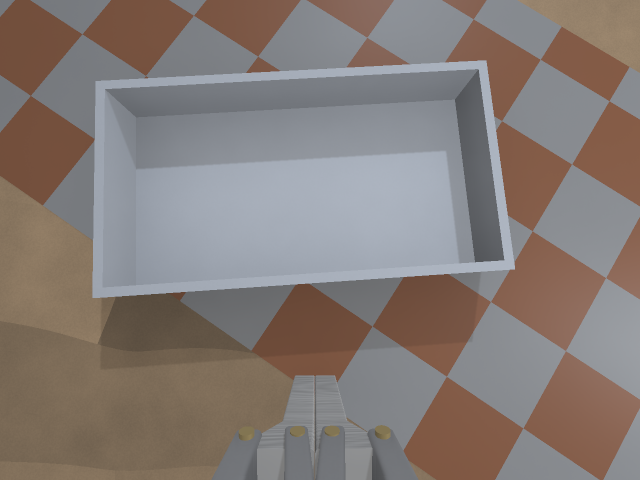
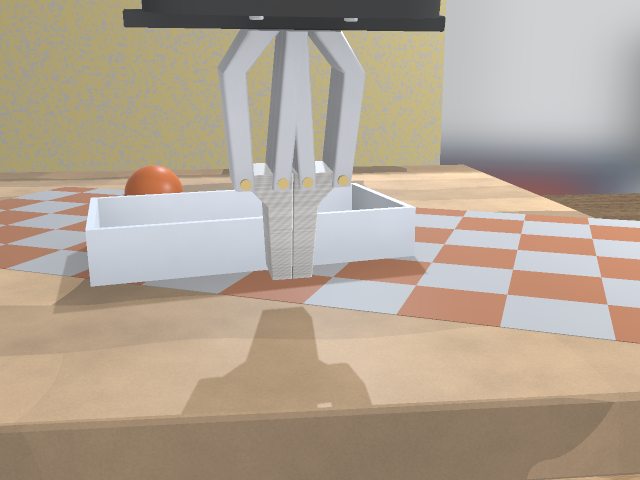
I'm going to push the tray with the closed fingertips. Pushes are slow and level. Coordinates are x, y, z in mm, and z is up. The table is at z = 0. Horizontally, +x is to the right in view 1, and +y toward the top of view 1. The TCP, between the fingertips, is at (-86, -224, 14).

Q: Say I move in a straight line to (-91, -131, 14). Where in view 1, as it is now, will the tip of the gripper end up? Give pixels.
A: (303, 186)

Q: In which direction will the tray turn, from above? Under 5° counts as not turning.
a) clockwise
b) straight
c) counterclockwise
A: b
